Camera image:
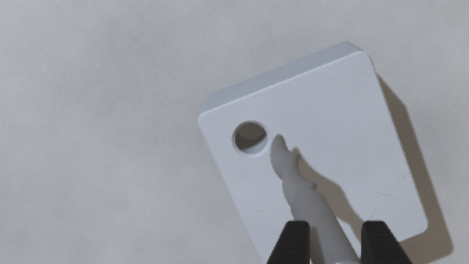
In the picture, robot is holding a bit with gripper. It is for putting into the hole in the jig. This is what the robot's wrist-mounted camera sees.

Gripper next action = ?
Tilt the bit's back end 6° left and 4° up in the image, pivoting on its leading end. Shift the bit 9.9 mm left. Then guide it straight in.
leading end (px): (279, 147)
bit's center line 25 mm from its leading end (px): (292, 172)
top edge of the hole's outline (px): (250, 123)
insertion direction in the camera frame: [-0.11, -0.25, 0.96]
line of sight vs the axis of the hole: 15°
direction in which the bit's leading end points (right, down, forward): [-0.21, -0.31, 0.93]
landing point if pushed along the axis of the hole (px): (278, 140)
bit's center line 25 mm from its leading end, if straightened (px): (284, 168)
